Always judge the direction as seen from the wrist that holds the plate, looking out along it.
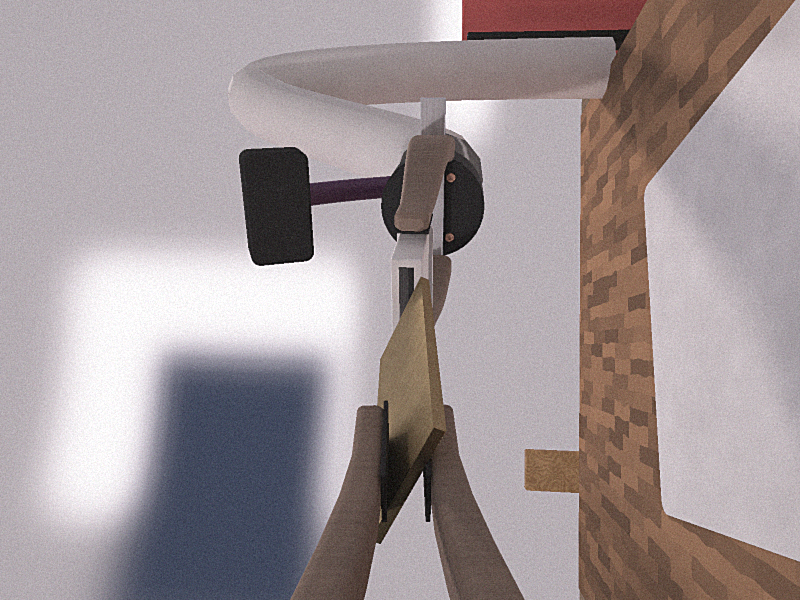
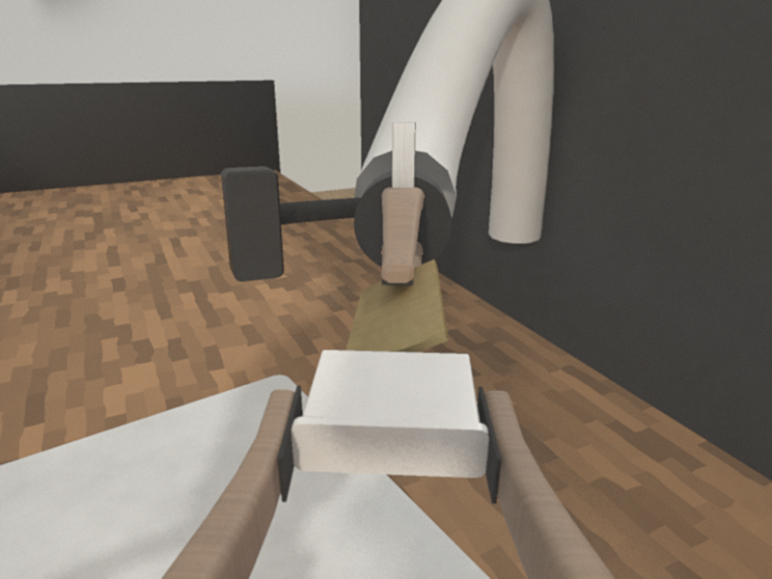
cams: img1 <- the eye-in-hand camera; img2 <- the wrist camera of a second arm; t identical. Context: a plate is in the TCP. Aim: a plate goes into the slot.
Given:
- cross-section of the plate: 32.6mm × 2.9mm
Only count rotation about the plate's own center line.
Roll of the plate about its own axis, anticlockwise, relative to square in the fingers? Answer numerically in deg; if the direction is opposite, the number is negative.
-24
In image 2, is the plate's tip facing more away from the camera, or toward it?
toward
